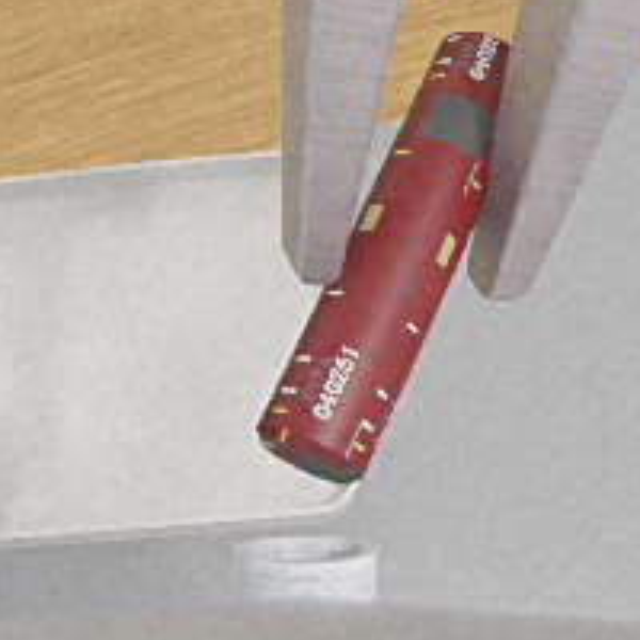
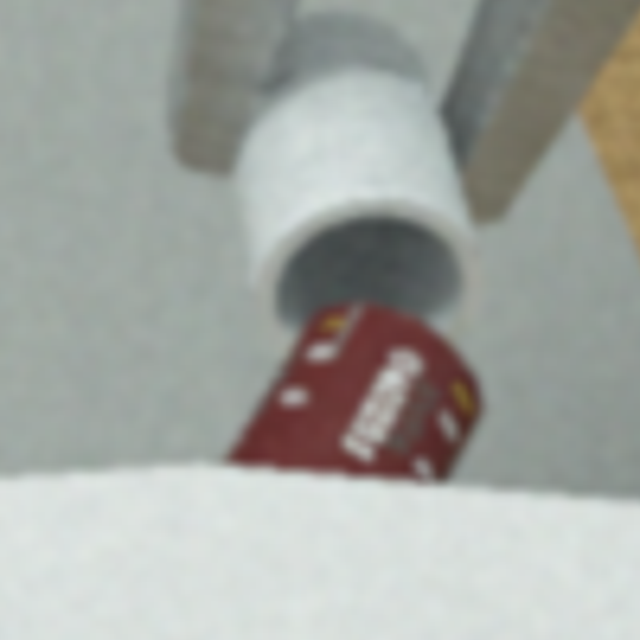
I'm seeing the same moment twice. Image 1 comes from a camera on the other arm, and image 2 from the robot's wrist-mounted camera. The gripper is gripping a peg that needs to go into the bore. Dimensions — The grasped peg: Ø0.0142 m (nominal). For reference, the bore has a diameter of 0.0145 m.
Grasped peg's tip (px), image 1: (305, 461)
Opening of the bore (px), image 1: (305, 548)
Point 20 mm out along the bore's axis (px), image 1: (304, 385)
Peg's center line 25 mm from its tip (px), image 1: (387, 285)
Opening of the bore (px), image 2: (369, 293)
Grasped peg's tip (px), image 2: (395, 365)
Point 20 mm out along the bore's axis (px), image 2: (404, 468)
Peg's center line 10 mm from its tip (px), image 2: (339, 468)
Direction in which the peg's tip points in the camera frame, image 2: [0.49, -0.67, 0.55]
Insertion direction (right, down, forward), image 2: [0.01, -0.59, 0.81]
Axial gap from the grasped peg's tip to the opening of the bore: 11.0 mm
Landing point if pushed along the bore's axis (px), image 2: (376, 274)
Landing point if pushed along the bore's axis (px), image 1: (305, 551)

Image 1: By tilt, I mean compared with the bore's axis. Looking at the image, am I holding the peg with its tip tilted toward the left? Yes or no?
Yes

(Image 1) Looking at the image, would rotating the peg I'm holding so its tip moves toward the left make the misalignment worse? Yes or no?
Yes

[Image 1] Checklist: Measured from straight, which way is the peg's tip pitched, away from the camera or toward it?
The tip is pitched 20.9° toward the camera.

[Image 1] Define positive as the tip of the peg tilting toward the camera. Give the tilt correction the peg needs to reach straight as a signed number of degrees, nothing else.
-20.9

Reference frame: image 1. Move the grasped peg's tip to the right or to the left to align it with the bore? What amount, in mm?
0.0 mm

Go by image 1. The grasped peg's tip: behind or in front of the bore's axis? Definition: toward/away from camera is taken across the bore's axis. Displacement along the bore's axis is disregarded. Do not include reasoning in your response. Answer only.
In front

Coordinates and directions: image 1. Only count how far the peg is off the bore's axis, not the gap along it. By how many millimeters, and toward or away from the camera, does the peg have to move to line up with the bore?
1.8 mm away from the camera.
